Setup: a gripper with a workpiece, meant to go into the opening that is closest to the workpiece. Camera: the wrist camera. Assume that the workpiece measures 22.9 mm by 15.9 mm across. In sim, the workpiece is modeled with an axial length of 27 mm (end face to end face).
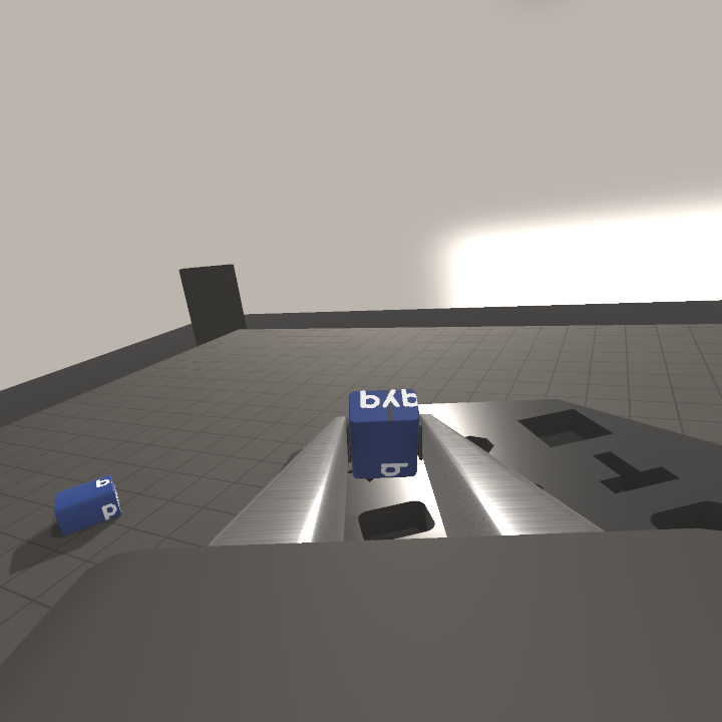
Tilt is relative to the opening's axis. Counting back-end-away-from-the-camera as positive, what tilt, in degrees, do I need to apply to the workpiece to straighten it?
19 degrees
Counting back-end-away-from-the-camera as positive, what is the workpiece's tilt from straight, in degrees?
-19 degrees
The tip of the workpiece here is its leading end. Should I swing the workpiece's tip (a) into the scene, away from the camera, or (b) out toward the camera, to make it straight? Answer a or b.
b
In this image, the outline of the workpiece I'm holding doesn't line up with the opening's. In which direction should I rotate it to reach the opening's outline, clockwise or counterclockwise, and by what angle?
Counterclockwise, 11°.
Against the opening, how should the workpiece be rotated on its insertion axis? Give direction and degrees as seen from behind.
Anticlockwise 11°
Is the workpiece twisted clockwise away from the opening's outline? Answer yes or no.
Yes
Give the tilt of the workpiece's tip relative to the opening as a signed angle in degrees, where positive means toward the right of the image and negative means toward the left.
-5°
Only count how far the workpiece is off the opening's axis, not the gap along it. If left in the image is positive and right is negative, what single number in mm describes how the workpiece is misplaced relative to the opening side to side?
+1.5 mm
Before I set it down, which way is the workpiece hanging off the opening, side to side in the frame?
Left
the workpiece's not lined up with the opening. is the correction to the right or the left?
to the right
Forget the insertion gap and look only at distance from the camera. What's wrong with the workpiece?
Too close to the camera.
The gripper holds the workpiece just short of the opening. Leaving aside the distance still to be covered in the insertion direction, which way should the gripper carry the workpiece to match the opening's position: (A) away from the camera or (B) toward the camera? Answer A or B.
A
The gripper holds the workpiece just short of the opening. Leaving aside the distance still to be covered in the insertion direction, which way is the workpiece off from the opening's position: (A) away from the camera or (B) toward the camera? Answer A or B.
B
